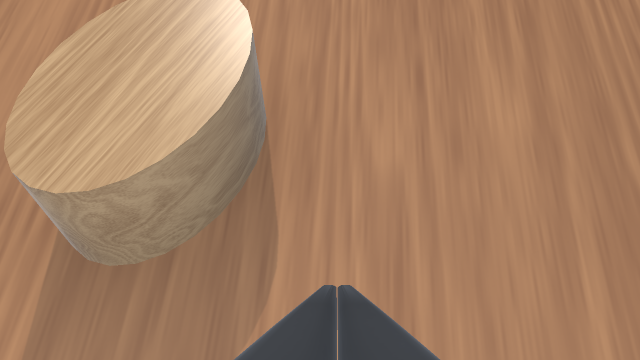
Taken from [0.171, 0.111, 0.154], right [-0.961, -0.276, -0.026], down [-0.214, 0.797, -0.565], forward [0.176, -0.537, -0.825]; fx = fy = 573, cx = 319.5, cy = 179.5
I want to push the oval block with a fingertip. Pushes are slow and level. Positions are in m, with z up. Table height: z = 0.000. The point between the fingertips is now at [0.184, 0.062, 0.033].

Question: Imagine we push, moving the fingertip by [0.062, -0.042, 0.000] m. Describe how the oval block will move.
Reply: It slides along with almost no turn.
